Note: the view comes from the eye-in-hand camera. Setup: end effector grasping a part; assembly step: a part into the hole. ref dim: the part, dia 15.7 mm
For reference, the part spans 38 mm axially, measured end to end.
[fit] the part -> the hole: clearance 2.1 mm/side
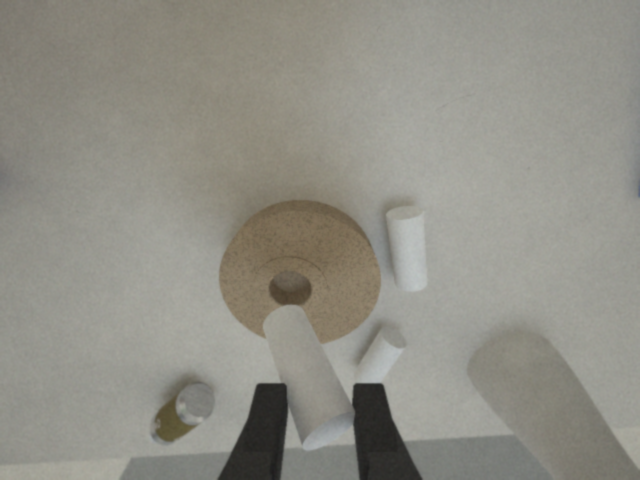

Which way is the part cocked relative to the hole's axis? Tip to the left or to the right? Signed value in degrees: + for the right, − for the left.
-26

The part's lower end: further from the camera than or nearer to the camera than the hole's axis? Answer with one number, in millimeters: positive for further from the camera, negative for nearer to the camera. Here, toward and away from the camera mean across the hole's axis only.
-6

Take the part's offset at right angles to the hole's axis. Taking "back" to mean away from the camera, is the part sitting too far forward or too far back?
too far forward

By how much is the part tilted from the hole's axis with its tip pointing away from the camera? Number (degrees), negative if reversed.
-5

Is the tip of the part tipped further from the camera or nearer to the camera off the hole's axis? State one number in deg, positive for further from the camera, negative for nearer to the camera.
-5

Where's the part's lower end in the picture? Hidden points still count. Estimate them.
[284, 320]

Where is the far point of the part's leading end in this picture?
[281, 335]

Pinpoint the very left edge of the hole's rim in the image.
[268, 286]

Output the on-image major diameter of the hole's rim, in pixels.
43 px

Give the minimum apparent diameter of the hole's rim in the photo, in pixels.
35 px

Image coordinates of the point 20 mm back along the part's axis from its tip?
[304, 369]

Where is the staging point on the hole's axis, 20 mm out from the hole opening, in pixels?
[285, 320]

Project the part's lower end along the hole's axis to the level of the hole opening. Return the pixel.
[291, 279]
